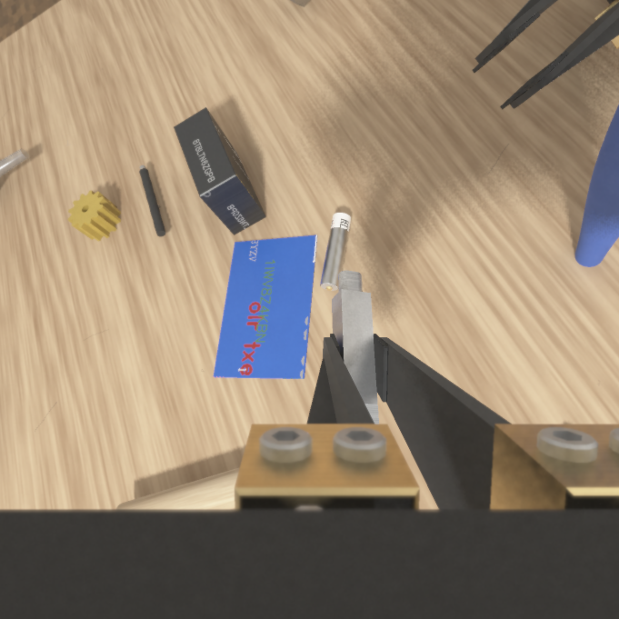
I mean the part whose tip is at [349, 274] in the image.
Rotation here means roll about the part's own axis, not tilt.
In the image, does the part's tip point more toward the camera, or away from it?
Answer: Away
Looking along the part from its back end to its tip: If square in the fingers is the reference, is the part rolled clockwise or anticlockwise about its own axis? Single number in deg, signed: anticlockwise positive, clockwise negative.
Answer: -17
